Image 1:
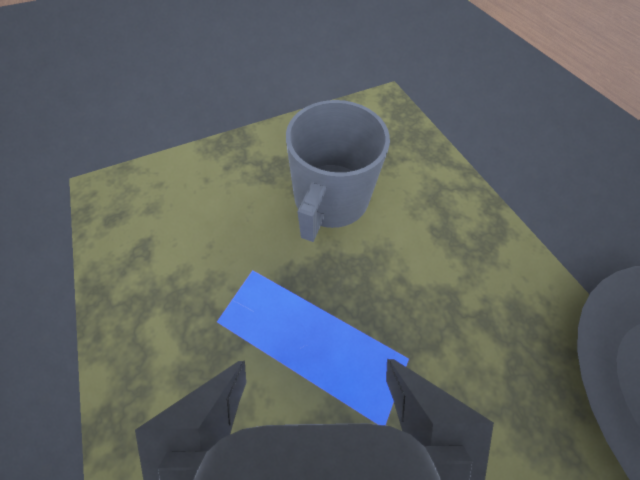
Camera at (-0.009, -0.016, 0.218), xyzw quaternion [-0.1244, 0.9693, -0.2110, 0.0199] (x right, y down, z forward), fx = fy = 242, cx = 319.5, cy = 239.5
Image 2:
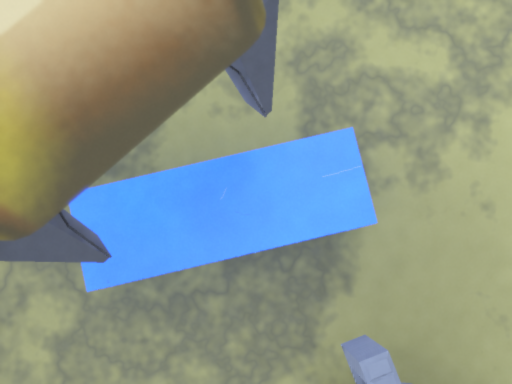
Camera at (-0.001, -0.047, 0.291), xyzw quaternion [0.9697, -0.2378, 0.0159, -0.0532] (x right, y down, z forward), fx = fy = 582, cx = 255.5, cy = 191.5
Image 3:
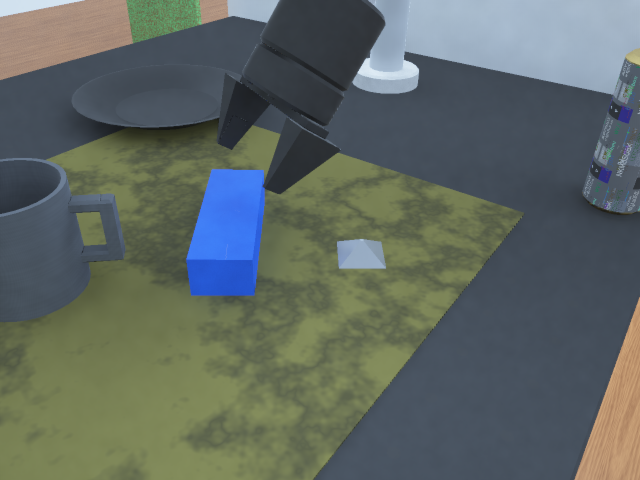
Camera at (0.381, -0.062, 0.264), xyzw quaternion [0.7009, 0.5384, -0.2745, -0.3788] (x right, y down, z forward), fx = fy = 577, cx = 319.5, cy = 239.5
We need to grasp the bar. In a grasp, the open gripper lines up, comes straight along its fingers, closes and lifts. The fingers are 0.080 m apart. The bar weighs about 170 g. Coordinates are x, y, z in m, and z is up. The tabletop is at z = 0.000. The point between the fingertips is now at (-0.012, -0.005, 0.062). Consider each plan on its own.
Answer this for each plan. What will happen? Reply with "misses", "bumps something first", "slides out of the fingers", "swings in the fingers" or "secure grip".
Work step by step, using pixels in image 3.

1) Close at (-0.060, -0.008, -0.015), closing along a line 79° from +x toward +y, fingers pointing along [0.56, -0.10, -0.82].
Open fingertips: (193, 221) and (283, 218)
Their height above the table: -0.015 m
Way in: a finger hits the table at (282, 194).
Answer: bumps something first

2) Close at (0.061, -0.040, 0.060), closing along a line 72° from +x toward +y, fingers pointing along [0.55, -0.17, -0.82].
Open fingertips: (149, 222) and (272, 227)
Their height above the table: 0.060 m
Way in: clear.
Between the pads: nothing. They close 0.043 m to the side of it.
Answer: misses

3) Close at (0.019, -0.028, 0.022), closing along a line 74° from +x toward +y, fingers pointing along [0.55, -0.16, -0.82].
Open fingertips: (171, 235) and (278, 237)
Their height above the table: 0.022 m
Way in: clear.
The fingers overlap it by 0.017 m from their tips.
Width at the pads: 0.044 m
Once gripped, the pads press on it head-on.
Weight: about 170 g
Center of mass: (231, 226)
The pads can hold that.
Answer: secure grip
